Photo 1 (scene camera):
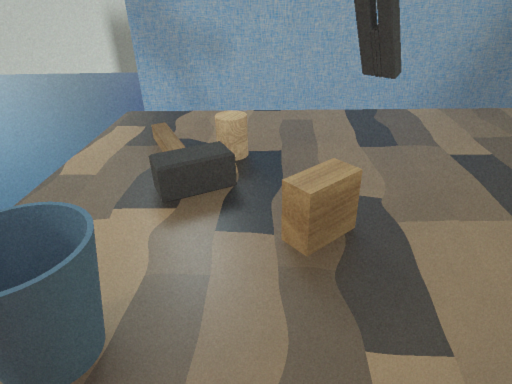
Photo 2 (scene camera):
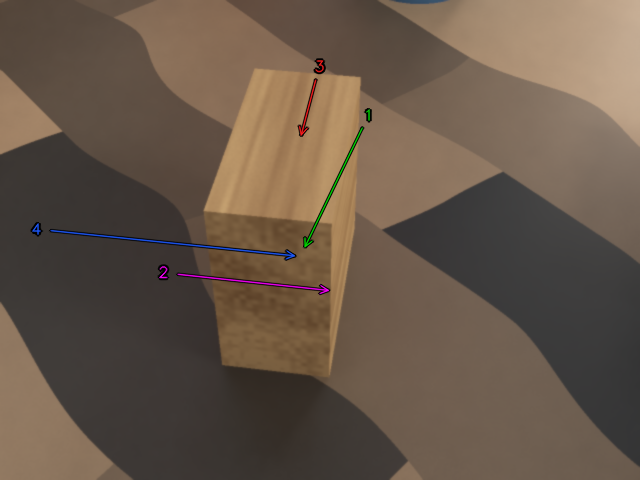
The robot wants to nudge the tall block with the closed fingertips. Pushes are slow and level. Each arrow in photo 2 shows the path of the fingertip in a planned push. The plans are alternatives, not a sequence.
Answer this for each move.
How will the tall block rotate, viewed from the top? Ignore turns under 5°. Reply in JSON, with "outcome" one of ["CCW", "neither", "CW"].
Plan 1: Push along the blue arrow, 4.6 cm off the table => {"outcome": "CCW"}
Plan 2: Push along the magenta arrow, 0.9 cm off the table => {"outcome": "CCW"}
